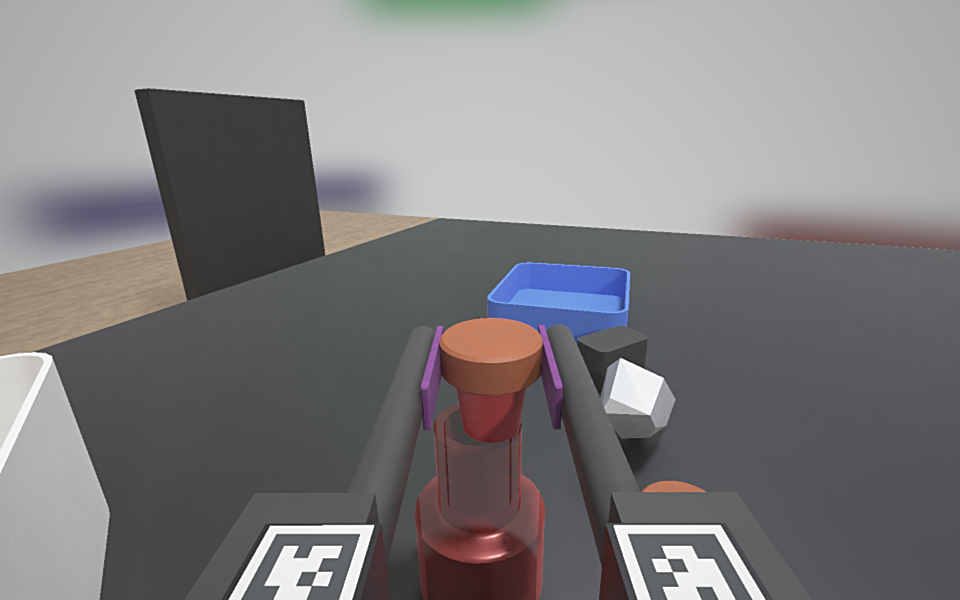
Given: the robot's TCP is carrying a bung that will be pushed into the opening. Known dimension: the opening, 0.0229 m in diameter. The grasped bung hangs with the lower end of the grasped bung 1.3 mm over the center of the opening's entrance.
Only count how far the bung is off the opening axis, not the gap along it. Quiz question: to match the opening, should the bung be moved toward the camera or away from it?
Away from it
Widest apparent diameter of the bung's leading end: 56 px
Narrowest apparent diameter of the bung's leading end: 33 px
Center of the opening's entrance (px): (477, 424)
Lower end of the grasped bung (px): (491, 425)
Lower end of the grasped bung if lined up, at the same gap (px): (477, 420)
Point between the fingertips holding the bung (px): (490, 342)
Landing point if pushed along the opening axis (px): (491, 428)
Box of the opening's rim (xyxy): [443, 405, 511, 445]
